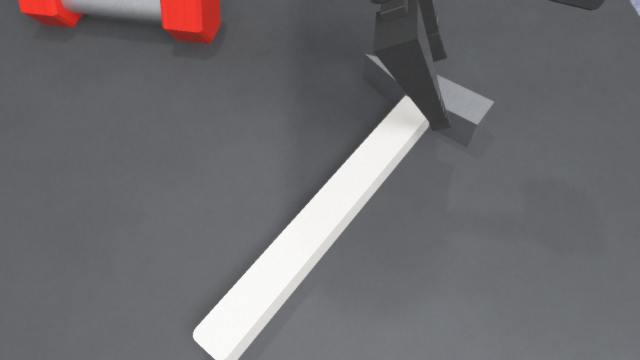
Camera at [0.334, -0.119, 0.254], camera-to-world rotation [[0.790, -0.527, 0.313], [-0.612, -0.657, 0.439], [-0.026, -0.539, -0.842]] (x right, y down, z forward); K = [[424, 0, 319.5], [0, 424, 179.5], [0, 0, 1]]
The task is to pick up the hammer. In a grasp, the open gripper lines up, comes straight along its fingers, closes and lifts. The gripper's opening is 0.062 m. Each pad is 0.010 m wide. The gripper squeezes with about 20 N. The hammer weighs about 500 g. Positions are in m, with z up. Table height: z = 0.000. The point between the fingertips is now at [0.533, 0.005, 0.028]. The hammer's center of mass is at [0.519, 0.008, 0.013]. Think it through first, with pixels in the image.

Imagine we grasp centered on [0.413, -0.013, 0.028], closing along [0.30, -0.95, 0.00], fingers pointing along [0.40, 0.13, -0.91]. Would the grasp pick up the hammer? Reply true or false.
Open fingertips: [285, 173] and [368, 222]
Their height above the table: 0.028 m
Way in: clear.
Between the pads: nothing. They close 0.006 m short of it.
Answer: false
